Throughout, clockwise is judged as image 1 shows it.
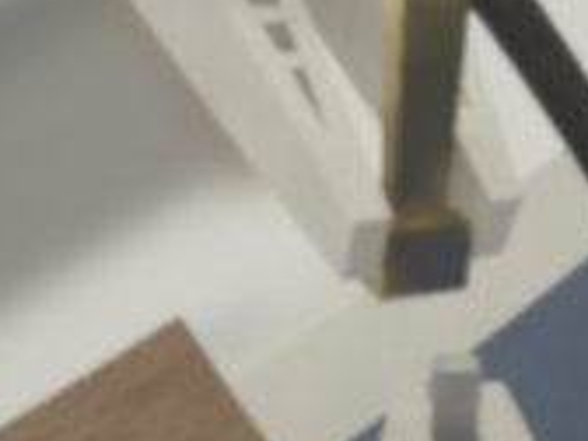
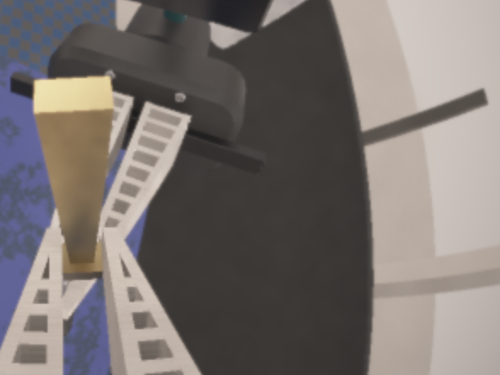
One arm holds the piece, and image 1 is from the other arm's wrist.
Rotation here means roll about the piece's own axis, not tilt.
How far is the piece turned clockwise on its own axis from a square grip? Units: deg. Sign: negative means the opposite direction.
-1

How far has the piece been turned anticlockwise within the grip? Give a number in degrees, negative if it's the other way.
1
